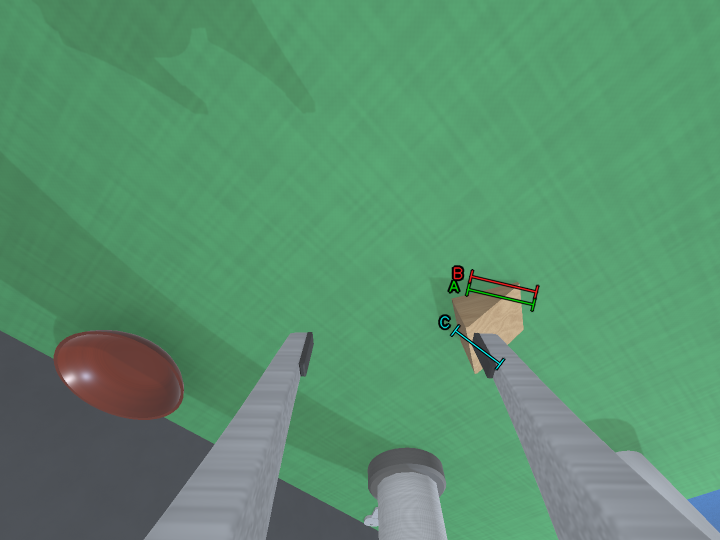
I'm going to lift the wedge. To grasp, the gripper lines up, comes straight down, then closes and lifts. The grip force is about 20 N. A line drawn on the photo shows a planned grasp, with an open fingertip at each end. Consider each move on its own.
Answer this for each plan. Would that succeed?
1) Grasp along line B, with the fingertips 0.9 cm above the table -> No.
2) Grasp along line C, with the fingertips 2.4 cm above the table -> No.
